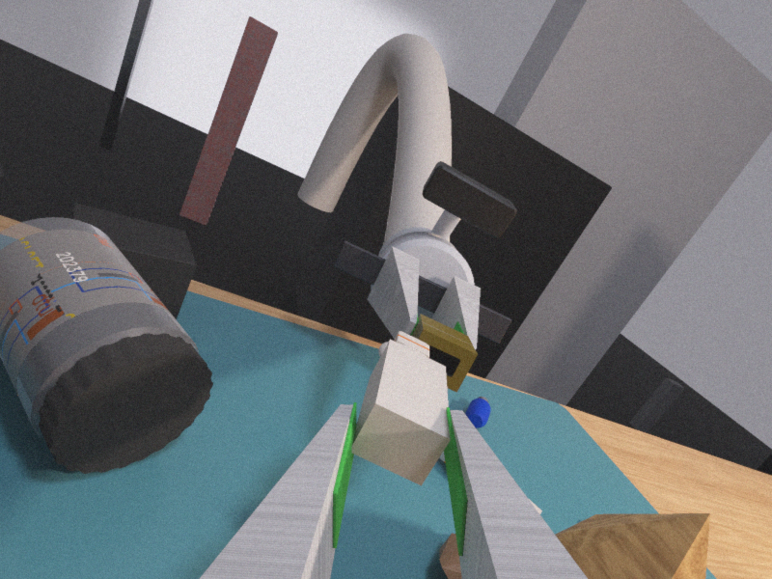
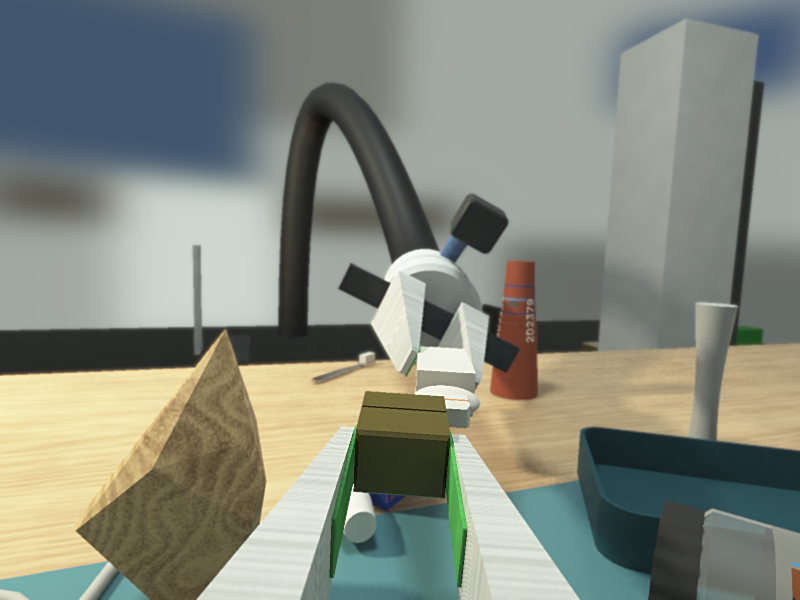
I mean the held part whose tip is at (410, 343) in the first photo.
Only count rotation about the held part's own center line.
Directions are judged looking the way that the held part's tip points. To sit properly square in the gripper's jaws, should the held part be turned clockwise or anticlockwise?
Anticlockwise
